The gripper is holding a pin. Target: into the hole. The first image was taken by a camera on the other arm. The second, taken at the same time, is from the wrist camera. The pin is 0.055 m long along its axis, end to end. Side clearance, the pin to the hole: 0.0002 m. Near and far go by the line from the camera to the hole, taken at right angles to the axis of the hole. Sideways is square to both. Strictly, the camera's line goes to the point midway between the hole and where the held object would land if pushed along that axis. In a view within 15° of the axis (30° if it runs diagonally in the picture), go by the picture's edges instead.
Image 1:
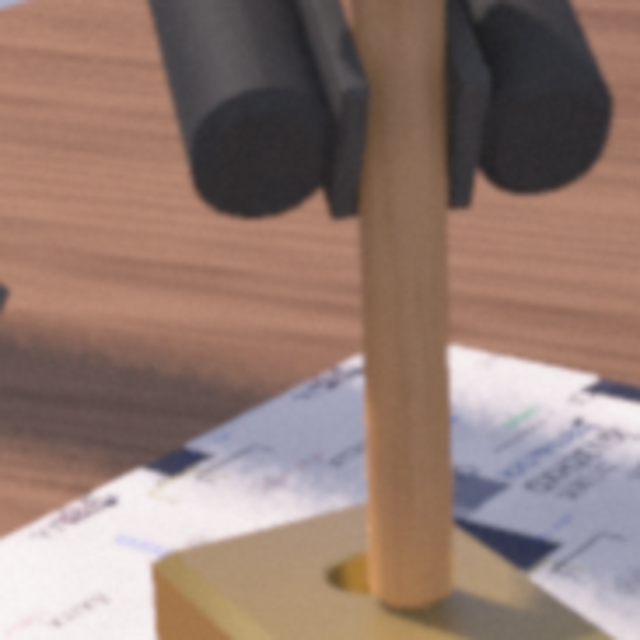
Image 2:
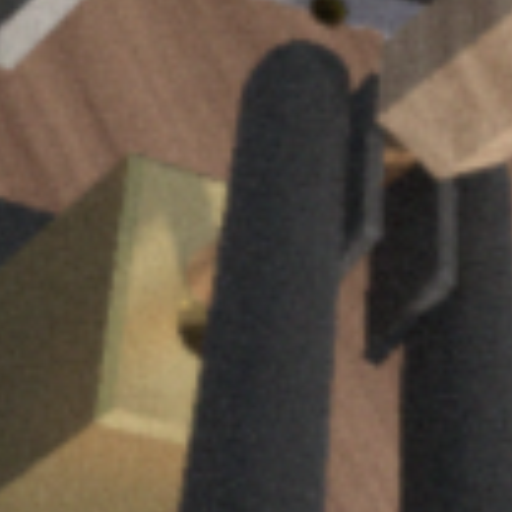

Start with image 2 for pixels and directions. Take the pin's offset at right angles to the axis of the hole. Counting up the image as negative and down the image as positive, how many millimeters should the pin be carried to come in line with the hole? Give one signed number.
+3.1 mm

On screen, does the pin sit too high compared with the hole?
Yes

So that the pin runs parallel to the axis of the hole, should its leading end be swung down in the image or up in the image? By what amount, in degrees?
0°

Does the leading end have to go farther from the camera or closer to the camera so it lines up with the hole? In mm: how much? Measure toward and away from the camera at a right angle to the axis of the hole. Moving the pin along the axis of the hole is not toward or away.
2.8 mm closer
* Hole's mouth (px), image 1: [371, 571]
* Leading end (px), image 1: [412, 595]
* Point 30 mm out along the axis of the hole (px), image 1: [356, 62]
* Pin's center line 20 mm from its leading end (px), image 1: [403, 258]
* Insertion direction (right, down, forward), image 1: [0.00, 0.93, 0.36]
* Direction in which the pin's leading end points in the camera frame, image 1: [0.00, 0.93, 0.36]
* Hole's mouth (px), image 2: [206, 327]
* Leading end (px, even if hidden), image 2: [208, 279]
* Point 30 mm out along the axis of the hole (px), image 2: [395, 189]
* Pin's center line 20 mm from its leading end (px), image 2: [328, 188]
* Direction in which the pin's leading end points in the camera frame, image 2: [-0.56, 0.47, 0.69]
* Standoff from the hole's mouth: 0.2 mm
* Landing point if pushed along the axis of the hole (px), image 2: [207, 280]
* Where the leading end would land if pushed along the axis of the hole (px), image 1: [412, 597]
